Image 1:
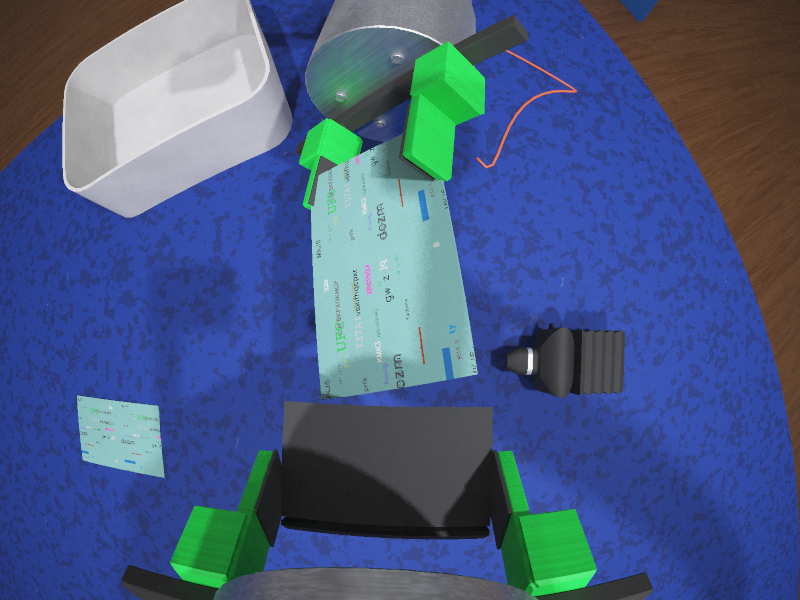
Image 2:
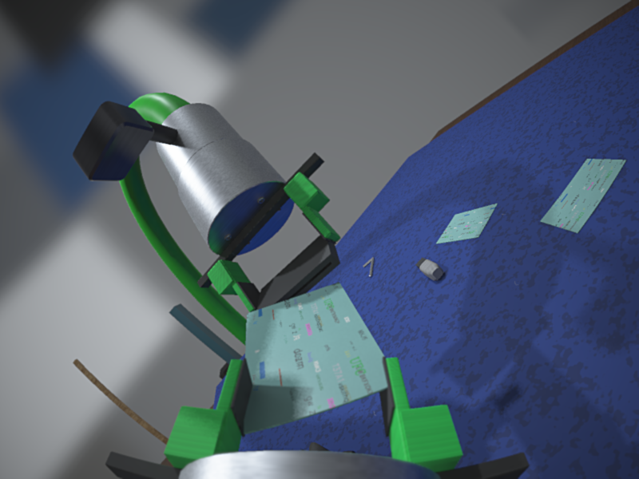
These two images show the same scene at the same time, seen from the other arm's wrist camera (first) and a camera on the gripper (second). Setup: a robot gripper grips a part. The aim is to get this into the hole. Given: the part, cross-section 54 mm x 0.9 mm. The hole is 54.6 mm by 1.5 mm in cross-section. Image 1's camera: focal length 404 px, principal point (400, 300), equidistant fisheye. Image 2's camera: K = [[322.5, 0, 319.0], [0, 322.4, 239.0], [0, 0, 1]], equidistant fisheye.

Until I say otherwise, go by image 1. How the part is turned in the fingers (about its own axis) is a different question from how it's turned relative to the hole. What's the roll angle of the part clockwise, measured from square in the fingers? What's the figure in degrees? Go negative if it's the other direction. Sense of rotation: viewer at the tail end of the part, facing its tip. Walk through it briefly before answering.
Across its tip, its midline runs from (325, 399) to (472, 375)
Square in the fingers, that would run from (339, 399) to (460, 374)
So it's rolled about 15° anticlockwise
=> -15

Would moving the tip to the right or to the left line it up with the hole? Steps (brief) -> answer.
Tip at (391, 389), hole at (387, 406)
Gap along the axis ≈ 5.0 mm
Pushed straight in, it lands at (390, 406)
Its miss has a component of 3.4 px to the right
Scale that way ≈ 3.39 px/mm
Offset = 3.4 / 3.39 = 1.0 mm
=> left

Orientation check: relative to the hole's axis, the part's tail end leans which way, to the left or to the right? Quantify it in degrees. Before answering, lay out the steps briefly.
Tip at (391, 389)
50 mm back along its center line: (374, 236)
If it were straight, that would be at (395, 234)
The difference has a component of 21.3 px to the left
At about 3.04 px/mm, that's 21.3 / 3.04 = 7.0 mm
Its tail end leans asin(7.0 / 50) = 8° that way, so its tip points to the right
=> left, 8 degrees

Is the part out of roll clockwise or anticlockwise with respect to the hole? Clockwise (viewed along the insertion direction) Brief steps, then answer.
Across its tip, its midline runs from (325, 399) to (472, 375)
Matched to the hole, that would run from (307, 398) to (477, 378)
So it's rolled about 27° clockwise
=> clockwise

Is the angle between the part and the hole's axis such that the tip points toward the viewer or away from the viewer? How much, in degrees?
toward, 1 degree

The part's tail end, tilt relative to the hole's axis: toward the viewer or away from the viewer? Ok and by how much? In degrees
away, 1 degree

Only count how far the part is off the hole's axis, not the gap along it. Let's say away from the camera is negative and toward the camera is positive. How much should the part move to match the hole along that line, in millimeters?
-1.0 mm

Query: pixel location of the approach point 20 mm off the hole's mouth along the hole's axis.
(389, 340)

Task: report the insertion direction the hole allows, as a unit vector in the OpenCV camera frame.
[-0.02, 0.96, -0.28]

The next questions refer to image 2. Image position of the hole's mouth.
(295, 293)

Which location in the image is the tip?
(293, 298)

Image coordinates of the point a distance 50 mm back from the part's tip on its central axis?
(305, 350)

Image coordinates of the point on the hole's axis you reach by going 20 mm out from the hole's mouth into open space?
(295, 313)

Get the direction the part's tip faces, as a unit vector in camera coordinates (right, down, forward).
[-0.18, -0.27, 0.95]

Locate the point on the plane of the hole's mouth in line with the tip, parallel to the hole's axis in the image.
(293, 294)
